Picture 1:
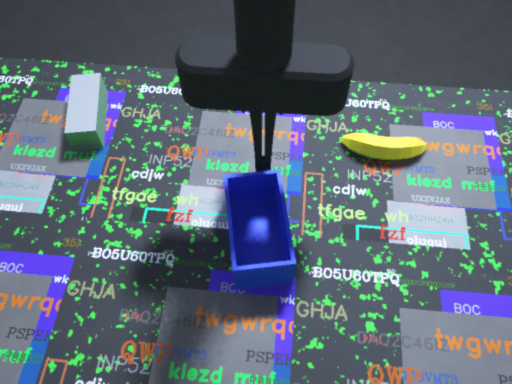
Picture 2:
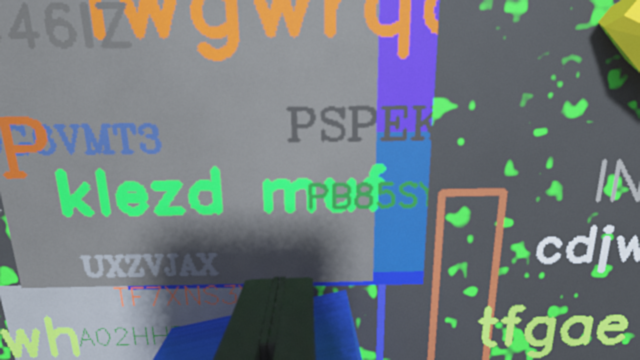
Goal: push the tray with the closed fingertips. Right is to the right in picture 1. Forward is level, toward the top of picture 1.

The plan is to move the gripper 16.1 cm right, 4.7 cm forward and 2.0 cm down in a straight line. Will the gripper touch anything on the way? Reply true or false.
true
